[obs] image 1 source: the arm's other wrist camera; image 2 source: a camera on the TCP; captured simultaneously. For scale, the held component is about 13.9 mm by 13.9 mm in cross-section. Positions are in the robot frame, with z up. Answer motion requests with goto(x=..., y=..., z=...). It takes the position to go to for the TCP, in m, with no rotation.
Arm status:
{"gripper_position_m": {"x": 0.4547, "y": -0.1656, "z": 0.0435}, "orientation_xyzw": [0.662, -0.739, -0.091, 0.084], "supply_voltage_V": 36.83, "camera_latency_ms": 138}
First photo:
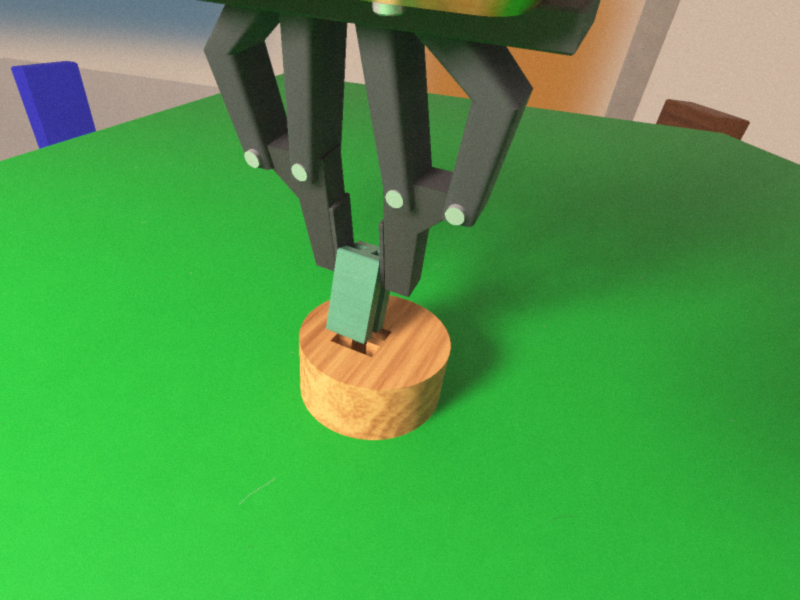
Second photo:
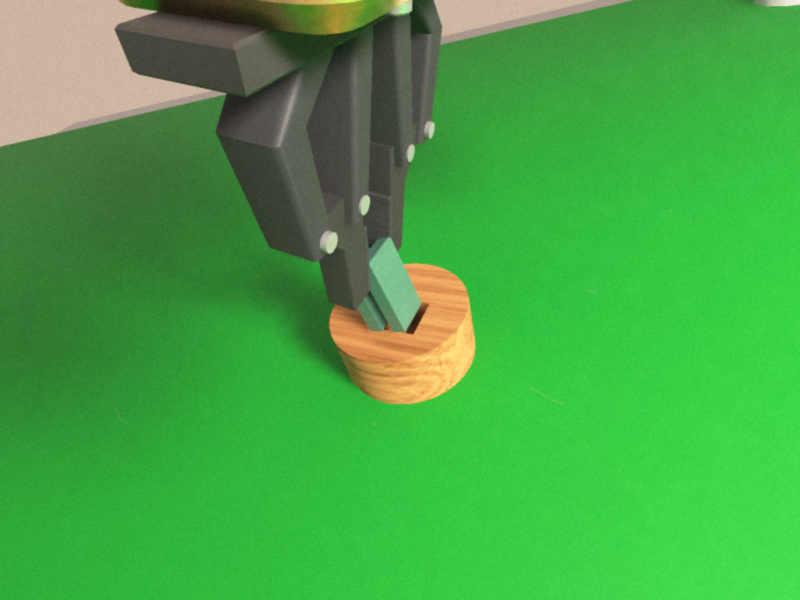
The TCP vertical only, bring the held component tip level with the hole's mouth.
goto(x=0.4547, y=-0.1656, z=0.0420)
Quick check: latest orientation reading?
[0.662, -0.739, -0.091, 0.084]
